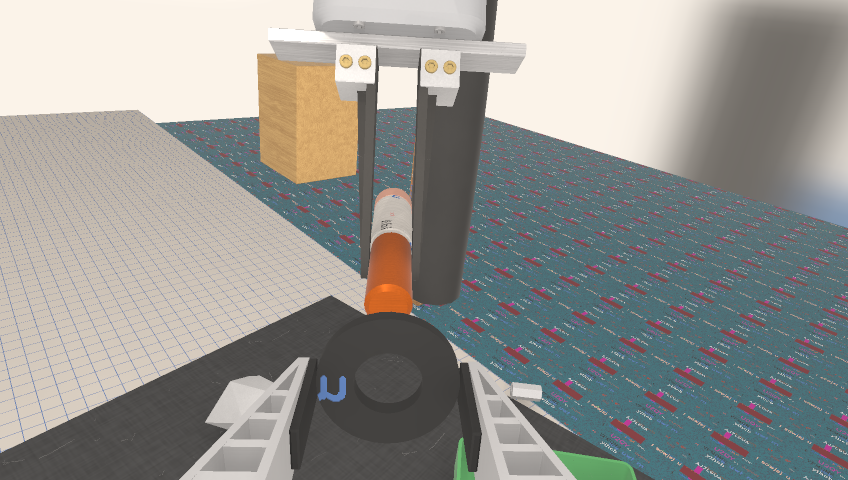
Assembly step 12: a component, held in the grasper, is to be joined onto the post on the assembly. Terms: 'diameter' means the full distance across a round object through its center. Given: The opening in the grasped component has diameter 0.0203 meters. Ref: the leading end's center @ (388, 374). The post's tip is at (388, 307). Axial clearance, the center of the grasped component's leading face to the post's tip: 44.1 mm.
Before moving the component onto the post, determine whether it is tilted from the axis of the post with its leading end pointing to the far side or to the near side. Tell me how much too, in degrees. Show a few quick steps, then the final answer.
Leading end at (388, 374)
10 mm back along its center line: (387, 394)
If it were straight, that would be at (387, 398)
The difference has a component of 3.5 px to the near side
At about 2.73 px/mm, that's 3.5 / 2.73 = 1.3 mm
Its tail end leans asin(1.3 / 10) = 7° that way, so its leading end points to the far side
Answer: Far side, 7°

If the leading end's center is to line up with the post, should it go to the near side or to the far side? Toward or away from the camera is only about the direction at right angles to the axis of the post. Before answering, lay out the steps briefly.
Leading end at (388, 374), post at (388, 307)
Gap along the axis ≈ 44.1 mm
Pushed straight on, it lands at (391, 296)
Its miss has a component of 11.8 px to the near side
Scale that way ≈ 2.24 px/mm
Offset = 11.8 / 2.24 = 5.3 mm
Answer: Far side

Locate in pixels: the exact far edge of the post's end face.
(387, 323)

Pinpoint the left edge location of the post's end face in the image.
(369, 307)

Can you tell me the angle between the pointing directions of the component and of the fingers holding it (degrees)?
4°

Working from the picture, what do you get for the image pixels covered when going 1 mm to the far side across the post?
2.2

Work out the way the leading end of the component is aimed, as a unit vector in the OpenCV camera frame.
[-0.04, -0.32, 0.95]

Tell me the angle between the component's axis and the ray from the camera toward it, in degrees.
33°

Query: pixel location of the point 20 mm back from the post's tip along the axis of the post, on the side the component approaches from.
(386, 339)

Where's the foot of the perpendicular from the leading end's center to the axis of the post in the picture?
(384, 387)
